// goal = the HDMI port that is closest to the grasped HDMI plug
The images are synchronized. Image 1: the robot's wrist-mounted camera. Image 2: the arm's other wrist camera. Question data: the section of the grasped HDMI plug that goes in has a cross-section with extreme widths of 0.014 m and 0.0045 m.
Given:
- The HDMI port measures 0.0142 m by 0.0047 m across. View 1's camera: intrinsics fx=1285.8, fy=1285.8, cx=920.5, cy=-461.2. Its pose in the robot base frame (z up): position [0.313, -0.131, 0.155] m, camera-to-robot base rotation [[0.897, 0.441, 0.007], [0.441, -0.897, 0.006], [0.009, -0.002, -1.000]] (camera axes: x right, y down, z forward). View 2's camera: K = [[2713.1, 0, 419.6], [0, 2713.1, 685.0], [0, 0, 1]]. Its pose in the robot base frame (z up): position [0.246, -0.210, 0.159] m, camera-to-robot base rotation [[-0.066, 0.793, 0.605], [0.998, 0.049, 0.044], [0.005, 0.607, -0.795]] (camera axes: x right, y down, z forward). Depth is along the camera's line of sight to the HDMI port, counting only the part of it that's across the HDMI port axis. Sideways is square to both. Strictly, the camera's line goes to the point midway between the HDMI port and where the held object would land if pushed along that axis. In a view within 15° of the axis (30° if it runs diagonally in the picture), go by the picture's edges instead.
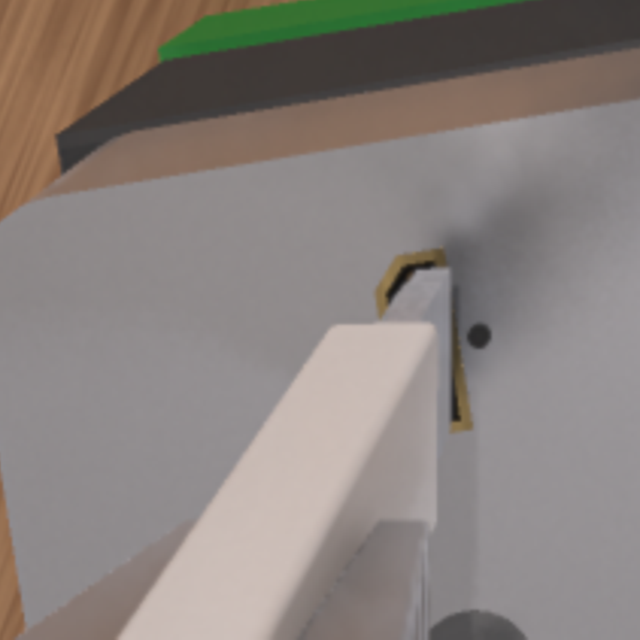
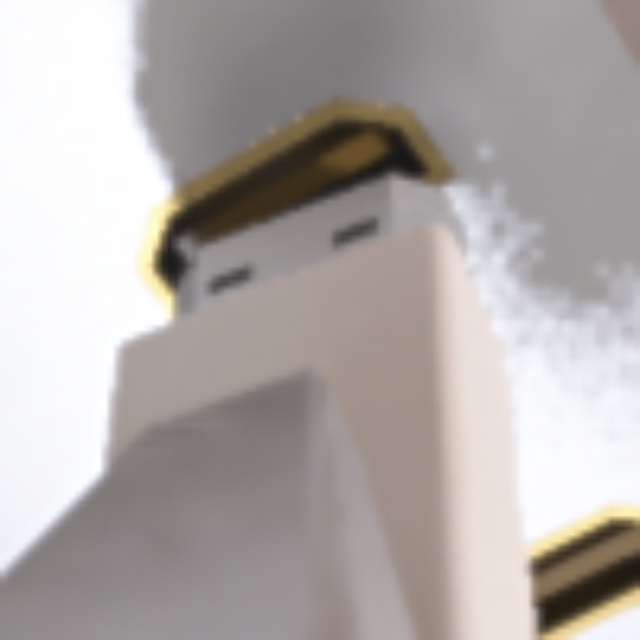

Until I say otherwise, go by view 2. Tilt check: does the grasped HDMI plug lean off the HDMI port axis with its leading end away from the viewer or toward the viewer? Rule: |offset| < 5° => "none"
none

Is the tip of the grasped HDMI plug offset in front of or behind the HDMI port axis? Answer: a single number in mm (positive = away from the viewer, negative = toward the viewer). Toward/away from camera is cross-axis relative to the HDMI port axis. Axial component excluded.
+0.6

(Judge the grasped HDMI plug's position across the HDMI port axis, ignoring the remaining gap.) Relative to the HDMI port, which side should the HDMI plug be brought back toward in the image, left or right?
Left

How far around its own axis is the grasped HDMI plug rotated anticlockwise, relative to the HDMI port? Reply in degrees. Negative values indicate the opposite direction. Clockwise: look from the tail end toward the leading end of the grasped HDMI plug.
-9.2

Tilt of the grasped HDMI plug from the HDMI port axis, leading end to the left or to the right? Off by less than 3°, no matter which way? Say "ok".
ok
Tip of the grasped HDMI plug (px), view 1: (423, 350)
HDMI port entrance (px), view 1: (421, 344)
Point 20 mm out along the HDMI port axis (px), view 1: (315, 518)
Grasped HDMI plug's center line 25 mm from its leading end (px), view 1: (293, 587)
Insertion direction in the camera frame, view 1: [-0.01, 0.00, 1.00]
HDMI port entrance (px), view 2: (278, 205)
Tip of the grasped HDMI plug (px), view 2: (313, 248)
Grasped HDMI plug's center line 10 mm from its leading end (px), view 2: (312, 363)
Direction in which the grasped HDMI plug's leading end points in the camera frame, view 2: [-0.03, -0.63, 0.78]
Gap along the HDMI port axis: 3.0 mm
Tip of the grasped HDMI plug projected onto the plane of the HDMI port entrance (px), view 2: (315, 218)
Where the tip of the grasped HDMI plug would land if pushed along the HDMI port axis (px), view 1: (436, 329)

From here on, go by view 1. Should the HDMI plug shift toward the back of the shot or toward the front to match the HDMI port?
Toward the back

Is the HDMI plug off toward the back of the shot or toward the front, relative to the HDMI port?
Toward the front
